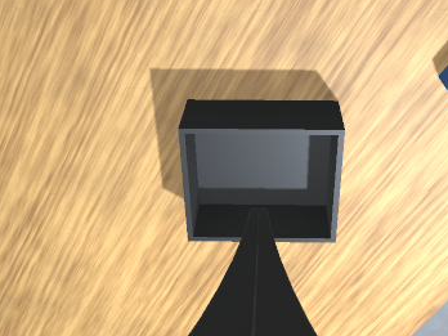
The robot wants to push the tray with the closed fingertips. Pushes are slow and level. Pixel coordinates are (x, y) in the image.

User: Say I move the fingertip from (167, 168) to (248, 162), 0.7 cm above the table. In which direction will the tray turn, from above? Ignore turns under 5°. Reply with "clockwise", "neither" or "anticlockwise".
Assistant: neither
